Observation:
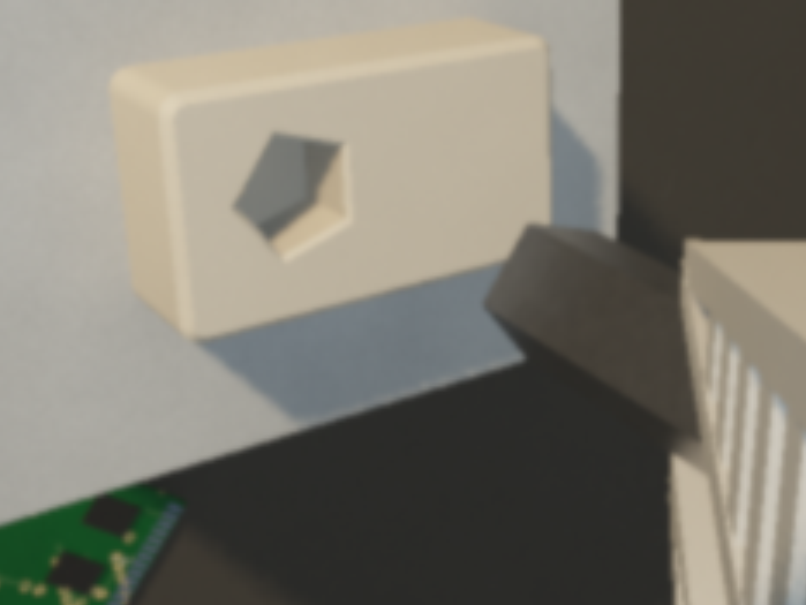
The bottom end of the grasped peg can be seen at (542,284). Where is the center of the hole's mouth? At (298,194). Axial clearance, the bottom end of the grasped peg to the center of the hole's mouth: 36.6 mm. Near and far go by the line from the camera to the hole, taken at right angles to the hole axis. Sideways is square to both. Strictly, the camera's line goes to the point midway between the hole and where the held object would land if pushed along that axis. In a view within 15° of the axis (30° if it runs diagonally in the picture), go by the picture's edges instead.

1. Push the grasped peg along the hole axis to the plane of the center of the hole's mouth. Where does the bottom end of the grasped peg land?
(352,185)
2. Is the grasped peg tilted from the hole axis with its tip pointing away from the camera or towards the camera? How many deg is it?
1° towards
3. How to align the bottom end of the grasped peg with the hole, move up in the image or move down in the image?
Down
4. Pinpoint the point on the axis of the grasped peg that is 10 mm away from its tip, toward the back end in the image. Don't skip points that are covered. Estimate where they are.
(610,323)
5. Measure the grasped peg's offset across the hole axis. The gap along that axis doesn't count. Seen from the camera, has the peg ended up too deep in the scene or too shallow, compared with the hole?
Too deep
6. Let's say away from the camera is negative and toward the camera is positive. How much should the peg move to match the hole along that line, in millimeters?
+5.6 mm
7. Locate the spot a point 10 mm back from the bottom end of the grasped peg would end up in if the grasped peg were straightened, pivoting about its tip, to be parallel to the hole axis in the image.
(610,319)
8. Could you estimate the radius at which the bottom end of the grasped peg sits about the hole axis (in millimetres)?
6.7
